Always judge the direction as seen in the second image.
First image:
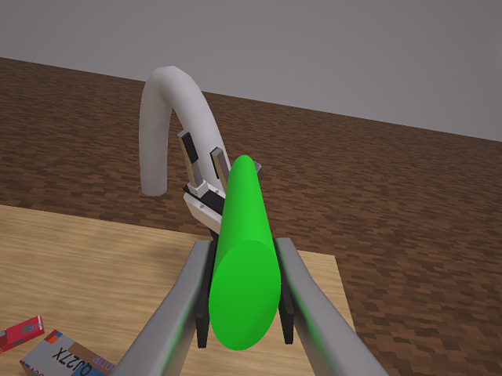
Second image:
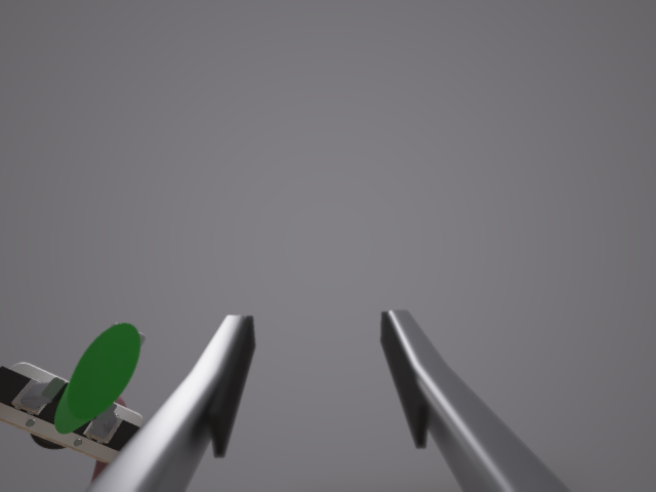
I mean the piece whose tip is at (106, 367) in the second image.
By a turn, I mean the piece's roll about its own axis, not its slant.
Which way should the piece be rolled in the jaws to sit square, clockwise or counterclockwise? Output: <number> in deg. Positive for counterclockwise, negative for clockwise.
-9
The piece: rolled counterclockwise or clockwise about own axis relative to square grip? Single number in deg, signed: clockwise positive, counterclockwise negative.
-9
